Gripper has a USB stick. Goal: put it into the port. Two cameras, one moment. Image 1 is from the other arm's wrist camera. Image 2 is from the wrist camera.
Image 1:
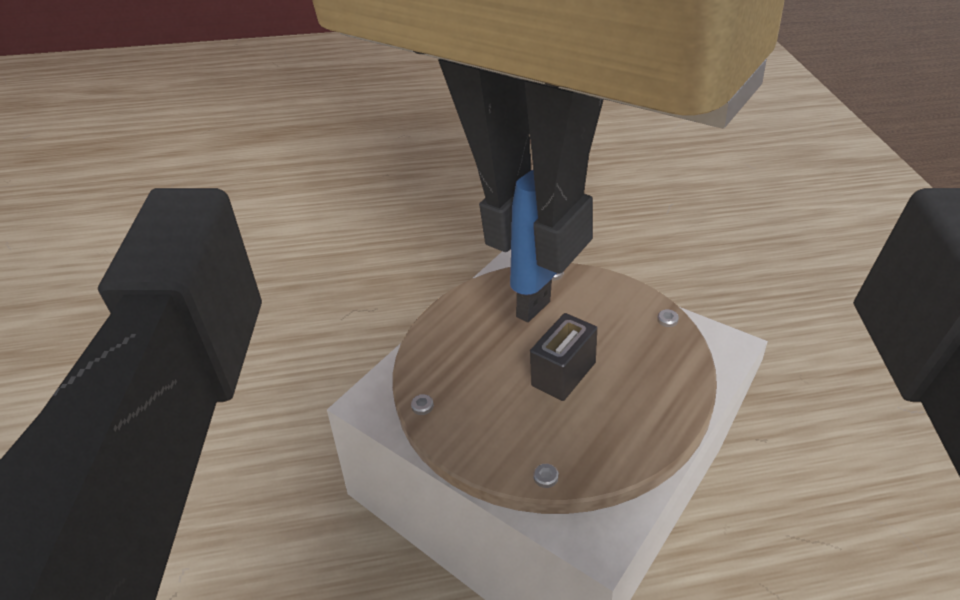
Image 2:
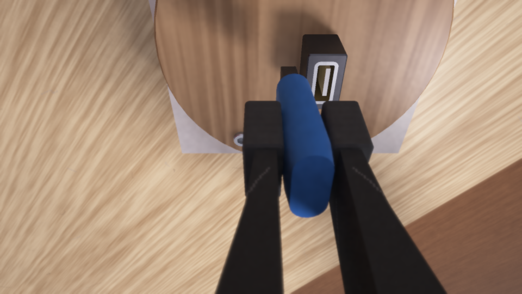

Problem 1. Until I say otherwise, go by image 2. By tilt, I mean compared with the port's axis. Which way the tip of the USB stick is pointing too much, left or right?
It points too much to the left.
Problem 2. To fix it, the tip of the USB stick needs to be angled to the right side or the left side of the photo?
It needs to be angled to the right side.
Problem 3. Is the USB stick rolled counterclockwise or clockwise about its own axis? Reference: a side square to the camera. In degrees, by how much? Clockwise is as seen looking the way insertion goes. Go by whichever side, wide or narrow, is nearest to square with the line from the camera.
Clockwise, 15 degrees
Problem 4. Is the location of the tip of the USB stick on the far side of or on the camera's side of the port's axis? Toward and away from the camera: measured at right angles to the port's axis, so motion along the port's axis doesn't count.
Camera's side
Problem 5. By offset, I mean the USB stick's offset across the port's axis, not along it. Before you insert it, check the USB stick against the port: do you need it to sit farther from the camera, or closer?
Farther
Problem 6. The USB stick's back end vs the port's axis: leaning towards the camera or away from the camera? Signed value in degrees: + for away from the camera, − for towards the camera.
-4
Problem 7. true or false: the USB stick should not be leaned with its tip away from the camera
true
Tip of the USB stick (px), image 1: [533, 309]
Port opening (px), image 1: [564, 337]
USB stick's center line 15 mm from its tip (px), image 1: [535, 269]
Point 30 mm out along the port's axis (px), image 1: [564, 256]
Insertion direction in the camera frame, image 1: [0.08, 0.74, 0.67]
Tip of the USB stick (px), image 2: [287, 85]
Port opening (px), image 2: [323, 83]
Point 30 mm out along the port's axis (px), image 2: [342, 146]
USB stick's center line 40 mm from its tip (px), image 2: [307, 173]
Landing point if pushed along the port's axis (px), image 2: [286, 78]
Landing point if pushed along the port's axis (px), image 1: [533, 319]
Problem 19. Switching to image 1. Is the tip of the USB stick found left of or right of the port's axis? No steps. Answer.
Left
